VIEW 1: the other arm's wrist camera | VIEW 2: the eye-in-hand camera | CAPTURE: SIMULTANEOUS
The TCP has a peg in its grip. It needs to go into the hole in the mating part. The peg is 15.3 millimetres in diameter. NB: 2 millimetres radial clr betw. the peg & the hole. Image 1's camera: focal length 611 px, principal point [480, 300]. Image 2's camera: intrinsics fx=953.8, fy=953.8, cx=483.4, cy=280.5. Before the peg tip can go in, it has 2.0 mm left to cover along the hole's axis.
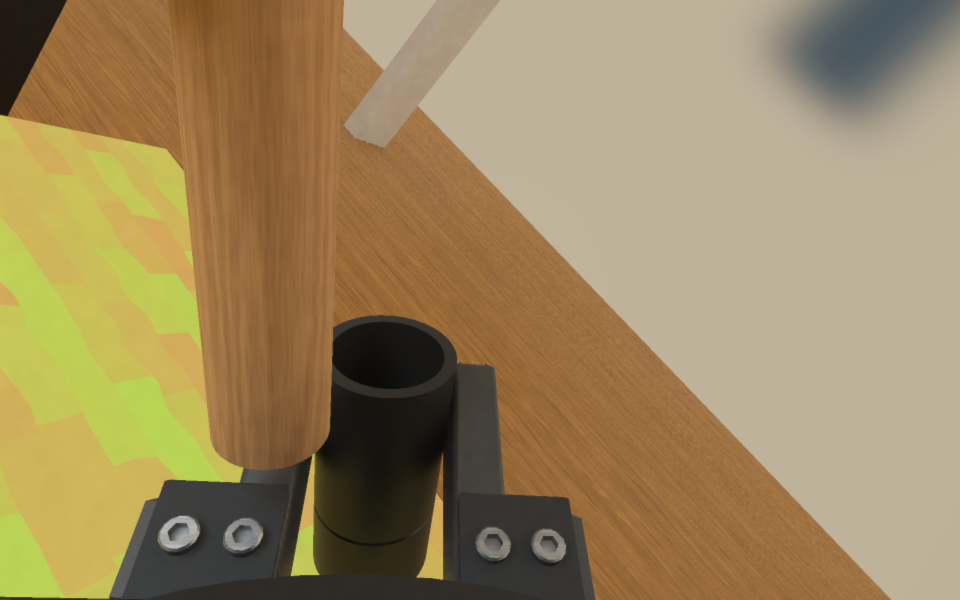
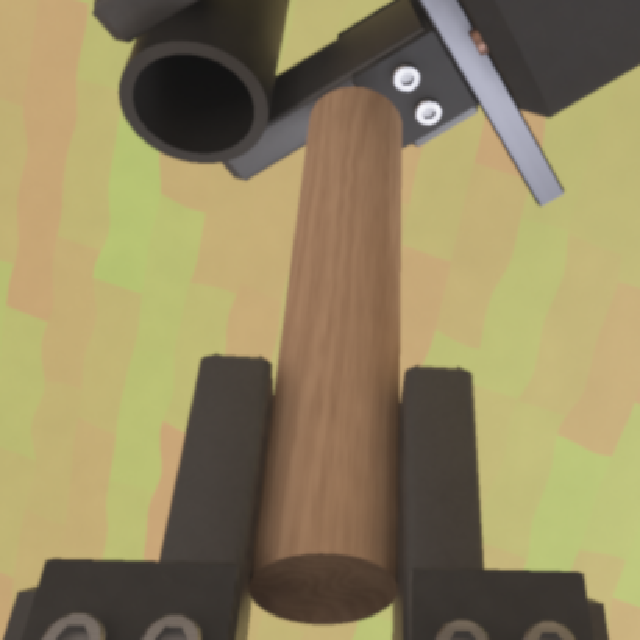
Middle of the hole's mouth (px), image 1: [388, 352]
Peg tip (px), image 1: [271, 427]
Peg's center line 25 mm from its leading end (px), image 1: [266, 264]
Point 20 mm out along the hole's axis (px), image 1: [397, 247]
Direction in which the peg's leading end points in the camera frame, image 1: [-0.15, 0.85, 0.50]
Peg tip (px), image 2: [355, 126]
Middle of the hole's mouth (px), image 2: [194, 105]
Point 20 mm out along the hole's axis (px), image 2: [172, 182]
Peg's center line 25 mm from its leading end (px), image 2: [349, 225]
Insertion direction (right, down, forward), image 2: [-0.06, -0.70, 0.71]
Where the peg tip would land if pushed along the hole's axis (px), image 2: [356, 119]
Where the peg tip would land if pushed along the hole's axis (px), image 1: [272, 438]
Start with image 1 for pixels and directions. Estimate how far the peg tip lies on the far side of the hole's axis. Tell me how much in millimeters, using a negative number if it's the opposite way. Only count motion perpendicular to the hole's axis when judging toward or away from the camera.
-20.3
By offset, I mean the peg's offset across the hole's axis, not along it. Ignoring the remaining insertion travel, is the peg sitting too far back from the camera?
No.
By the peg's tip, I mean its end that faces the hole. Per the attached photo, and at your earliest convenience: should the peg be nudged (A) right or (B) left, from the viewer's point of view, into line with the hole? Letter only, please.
A
